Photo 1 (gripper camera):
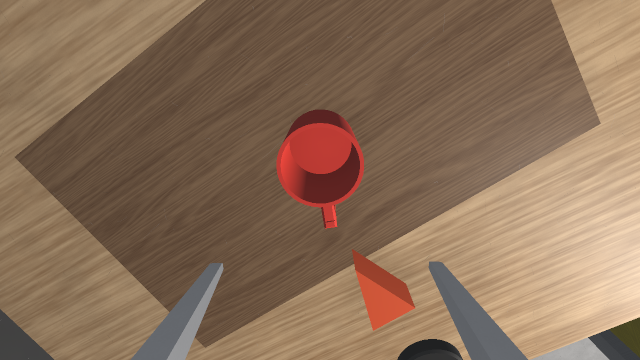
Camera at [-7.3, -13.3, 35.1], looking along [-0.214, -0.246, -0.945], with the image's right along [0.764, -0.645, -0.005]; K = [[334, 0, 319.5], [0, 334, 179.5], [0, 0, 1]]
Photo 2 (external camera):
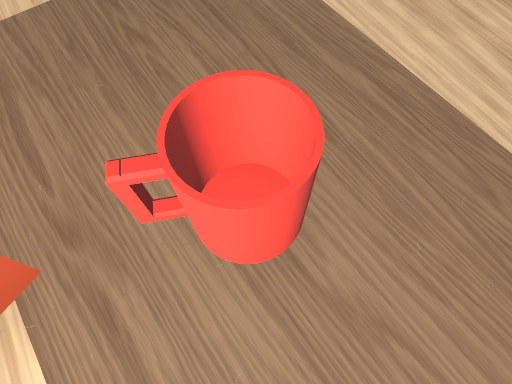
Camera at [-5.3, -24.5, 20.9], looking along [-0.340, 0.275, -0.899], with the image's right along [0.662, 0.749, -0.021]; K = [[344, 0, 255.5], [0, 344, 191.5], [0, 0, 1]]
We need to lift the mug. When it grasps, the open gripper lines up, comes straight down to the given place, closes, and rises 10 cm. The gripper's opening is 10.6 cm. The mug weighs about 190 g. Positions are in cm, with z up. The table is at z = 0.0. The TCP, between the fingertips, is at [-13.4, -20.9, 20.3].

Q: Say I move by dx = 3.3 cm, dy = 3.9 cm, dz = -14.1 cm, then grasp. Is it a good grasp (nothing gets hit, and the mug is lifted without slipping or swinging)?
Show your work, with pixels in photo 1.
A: Open fingertips: [263, 122] and [385, 121]
Their height above the table: 6.2 cm
Way in: clear.
The fingers overlap it by 2.4 cm from their tips.
They meet a corner or a slope.
That's too steep for friction to hold.
Answer: No.

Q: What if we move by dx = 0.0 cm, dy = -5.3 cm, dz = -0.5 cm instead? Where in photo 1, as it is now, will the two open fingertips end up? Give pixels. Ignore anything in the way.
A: [291, 322] and [479, 321]

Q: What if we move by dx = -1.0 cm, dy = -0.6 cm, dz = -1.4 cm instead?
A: [224, 269] and [412, 268]
